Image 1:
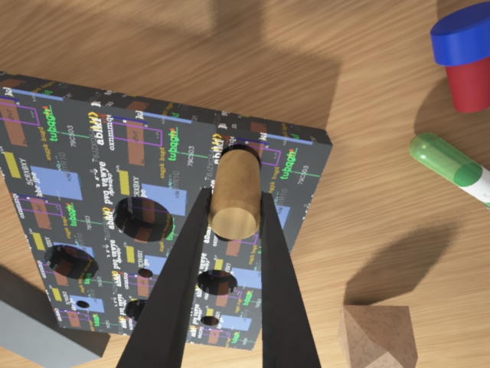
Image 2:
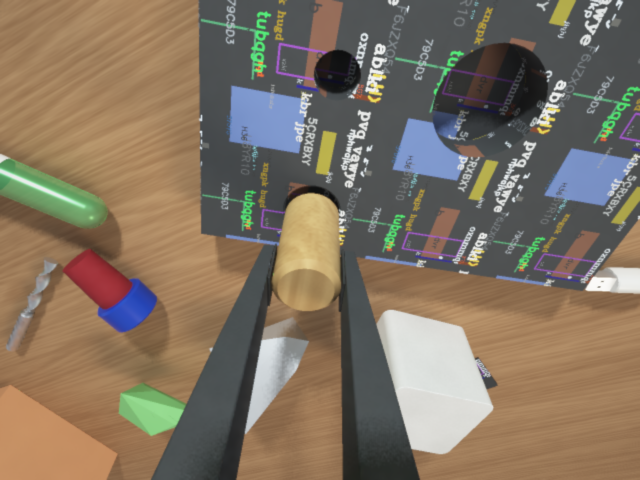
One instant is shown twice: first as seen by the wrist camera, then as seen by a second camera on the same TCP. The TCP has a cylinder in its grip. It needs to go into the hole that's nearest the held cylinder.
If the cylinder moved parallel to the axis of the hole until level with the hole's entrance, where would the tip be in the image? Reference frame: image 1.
(239, 163)
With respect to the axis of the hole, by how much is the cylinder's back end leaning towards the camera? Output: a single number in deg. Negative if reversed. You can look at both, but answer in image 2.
0.0
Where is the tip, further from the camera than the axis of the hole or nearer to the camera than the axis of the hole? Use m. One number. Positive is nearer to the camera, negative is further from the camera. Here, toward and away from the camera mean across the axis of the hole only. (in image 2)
0.0000
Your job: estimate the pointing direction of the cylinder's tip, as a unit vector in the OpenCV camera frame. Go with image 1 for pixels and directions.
[0.03, -0.57, 0.82]
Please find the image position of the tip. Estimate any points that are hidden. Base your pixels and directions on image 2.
(312, 214)
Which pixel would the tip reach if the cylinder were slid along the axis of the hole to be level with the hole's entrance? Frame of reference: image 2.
(312, 211)
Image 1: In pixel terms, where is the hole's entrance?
(239, 163)
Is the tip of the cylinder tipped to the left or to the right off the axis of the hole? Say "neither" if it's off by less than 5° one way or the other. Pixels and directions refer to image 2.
neither
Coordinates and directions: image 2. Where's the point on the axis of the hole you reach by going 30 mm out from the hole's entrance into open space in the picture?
(308, 257)
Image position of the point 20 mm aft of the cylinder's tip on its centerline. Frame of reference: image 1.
(237, 188)
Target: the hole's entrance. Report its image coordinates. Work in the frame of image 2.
(311, 211)
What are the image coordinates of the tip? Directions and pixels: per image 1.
(238, 165)
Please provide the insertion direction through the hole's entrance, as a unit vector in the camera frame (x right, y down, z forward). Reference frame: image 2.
[0.02, -0.57, 0.82]
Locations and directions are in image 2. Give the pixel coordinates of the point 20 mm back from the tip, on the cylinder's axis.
(309, 244)
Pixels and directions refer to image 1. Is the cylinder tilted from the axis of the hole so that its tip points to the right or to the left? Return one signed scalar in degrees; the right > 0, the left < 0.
-0.5
